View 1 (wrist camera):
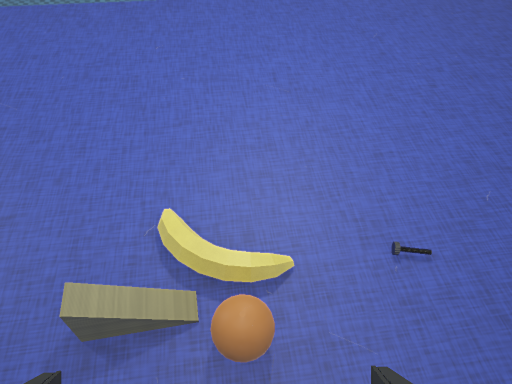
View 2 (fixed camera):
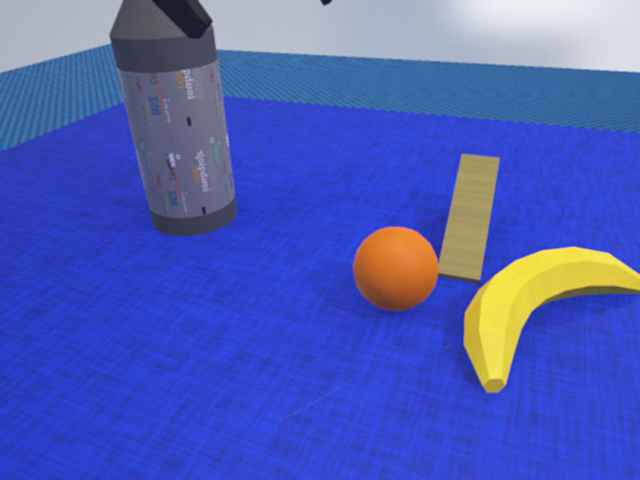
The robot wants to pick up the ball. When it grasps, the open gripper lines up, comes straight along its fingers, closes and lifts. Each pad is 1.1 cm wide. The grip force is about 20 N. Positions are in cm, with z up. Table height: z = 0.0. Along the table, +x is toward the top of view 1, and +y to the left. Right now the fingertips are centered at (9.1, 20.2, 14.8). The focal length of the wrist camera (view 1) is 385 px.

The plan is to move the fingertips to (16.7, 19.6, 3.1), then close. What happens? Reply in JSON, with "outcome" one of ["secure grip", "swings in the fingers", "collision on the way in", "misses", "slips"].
{"outcome": "secure grip"}
